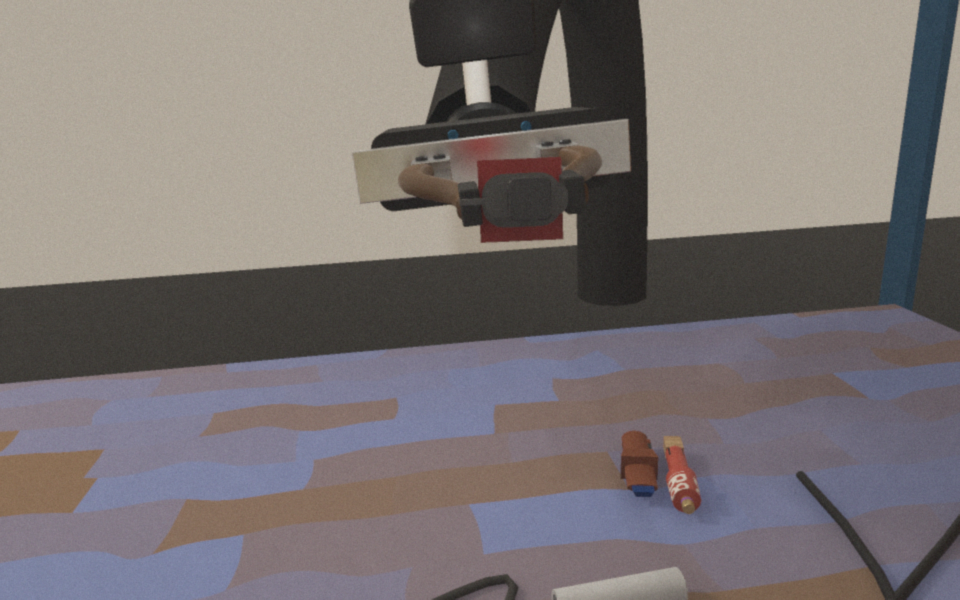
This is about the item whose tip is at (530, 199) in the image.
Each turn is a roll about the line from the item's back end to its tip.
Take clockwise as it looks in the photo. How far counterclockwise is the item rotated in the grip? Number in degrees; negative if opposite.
-4
